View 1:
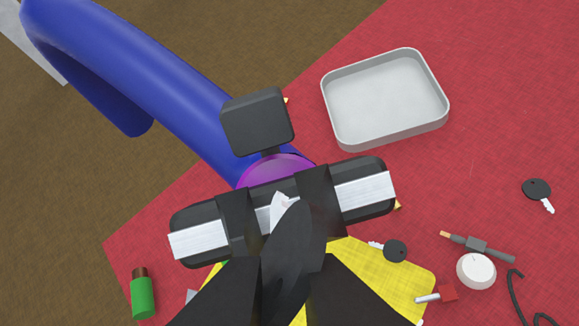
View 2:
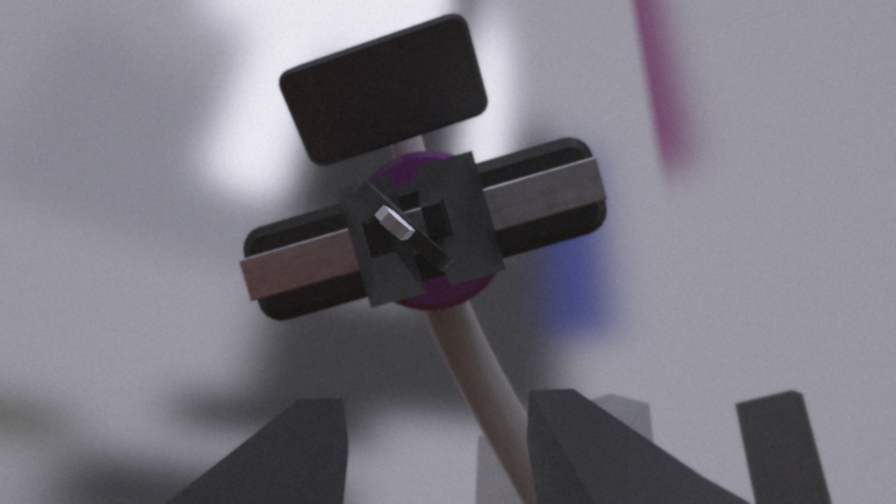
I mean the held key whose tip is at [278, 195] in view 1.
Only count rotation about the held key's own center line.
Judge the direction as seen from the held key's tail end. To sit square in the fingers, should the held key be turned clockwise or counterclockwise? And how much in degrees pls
31° counterclockwise
